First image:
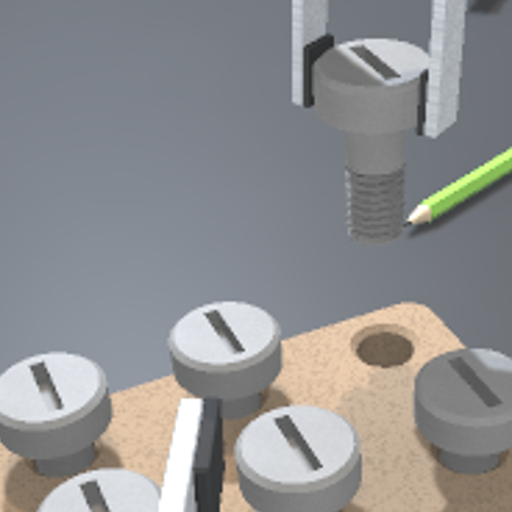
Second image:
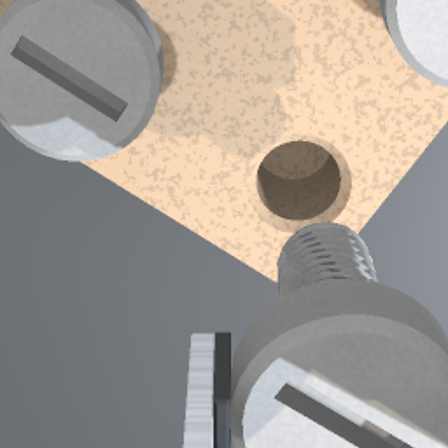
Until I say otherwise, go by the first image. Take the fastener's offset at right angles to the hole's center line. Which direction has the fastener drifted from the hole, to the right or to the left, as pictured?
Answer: It has drifted to the left.
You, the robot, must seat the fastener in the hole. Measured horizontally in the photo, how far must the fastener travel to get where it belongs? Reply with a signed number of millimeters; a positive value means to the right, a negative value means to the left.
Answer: +2.6 mm
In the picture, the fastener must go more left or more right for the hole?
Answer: More right
